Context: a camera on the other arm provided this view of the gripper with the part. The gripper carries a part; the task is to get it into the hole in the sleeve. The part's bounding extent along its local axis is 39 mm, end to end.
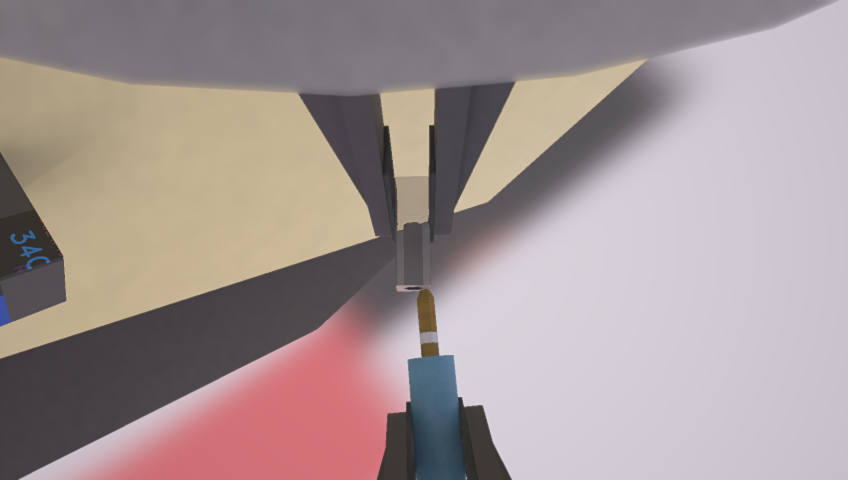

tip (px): (424, 290)
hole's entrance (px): (413, 288)
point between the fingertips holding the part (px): (435, 420)
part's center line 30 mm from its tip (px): (437, 441)
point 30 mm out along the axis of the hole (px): (415, 441)
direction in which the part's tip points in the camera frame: [-0.08, -0.95, 0.31]
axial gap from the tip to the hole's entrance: 0.2 mm
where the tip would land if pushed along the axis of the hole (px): (424, 289)
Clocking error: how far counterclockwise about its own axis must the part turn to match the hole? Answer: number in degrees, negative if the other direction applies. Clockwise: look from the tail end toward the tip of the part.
-8.4
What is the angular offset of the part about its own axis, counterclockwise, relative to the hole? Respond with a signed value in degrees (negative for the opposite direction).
8.4
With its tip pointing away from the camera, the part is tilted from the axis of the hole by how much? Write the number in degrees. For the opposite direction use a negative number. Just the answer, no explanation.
2.2
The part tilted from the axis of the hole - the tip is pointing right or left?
left
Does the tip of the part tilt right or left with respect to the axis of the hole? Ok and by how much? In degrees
left, 3.7 deg
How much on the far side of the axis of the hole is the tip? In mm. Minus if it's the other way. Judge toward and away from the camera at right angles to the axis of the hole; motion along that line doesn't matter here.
0.9
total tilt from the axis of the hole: 4.3 deg
